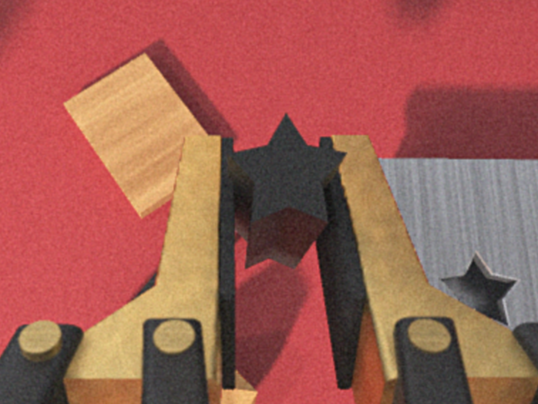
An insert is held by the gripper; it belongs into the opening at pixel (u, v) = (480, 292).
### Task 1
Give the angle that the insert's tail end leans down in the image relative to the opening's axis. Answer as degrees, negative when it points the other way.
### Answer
5
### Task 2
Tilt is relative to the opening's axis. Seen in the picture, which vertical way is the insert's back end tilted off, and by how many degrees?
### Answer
Down, 5°
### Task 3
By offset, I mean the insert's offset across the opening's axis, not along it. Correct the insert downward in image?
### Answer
Yes
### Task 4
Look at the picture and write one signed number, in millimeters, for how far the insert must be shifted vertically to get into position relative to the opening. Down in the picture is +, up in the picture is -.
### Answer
+5.6 mm
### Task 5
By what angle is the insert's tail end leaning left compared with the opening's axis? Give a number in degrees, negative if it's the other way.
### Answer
-2
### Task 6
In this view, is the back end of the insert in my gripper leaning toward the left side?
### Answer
No
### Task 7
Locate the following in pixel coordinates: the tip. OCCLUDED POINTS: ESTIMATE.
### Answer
(268,235)
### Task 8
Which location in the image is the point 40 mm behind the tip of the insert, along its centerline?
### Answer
(282,188)
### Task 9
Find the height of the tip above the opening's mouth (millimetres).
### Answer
36.0 mm
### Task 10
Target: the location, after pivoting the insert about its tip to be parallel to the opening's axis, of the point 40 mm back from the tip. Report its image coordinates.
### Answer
(274,168)
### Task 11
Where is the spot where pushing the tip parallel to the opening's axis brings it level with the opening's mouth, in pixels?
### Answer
(265,271)
